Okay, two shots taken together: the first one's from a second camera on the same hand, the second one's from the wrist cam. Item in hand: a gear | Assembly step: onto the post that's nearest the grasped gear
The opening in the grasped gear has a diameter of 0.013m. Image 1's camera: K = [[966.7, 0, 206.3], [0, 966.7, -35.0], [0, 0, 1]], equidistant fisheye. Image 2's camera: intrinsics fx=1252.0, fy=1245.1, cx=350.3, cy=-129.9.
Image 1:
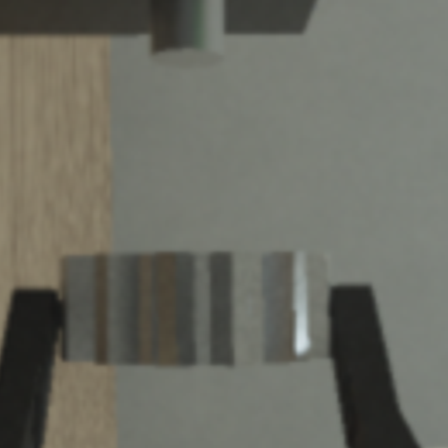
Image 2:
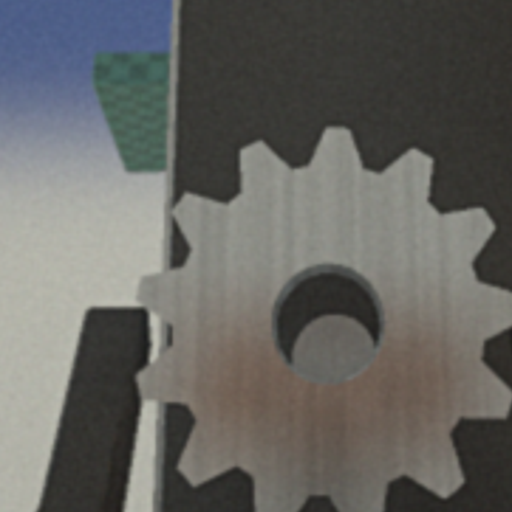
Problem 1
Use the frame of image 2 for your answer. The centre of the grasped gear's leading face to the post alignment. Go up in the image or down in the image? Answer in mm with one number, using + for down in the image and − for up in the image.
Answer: 4
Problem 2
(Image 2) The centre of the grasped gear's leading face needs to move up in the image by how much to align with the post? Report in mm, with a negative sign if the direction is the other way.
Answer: -4
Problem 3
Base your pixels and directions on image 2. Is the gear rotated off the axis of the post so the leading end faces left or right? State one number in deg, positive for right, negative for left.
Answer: 0
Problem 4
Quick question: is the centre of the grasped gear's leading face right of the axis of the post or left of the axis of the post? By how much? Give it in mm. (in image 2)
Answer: Left, 1 mm
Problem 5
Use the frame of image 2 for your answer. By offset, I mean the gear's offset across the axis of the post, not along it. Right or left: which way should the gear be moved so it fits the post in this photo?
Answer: right
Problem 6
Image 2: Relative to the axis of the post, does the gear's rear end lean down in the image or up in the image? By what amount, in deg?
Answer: 0°
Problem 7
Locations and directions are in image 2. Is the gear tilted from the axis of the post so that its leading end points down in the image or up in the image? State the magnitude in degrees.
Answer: 0°
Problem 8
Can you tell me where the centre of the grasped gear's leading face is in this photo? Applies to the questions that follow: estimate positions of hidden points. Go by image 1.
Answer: [194, 259]
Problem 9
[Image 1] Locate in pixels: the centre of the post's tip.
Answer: [187, 58]
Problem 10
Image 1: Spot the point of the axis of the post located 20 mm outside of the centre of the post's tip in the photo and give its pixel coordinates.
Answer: [188, 177]
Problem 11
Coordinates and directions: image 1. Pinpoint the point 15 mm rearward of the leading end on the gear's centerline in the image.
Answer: [195, 349]
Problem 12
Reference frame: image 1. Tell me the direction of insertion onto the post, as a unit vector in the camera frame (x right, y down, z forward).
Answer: [-0.01, -0.94, 0.35]
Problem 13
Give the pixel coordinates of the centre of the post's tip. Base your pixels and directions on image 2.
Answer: [334, 359]
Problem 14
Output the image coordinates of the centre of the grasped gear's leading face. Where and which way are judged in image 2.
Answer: [328, 326]
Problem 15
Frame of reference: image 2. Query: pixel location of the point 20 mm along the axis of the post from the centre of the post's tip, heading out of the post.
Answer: [334, 358]
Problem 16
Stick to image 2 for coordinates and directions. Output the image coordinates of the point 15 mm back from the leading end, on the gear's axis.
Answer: [328, 323]
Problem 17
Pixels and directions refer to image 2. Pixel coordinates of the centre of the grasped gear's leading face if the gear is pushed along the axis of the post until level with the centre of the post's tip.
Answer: [329, 332]
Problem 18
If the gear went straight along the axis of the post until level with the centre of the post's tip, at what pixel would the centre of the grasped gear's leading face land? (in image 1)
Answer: [192, 64]
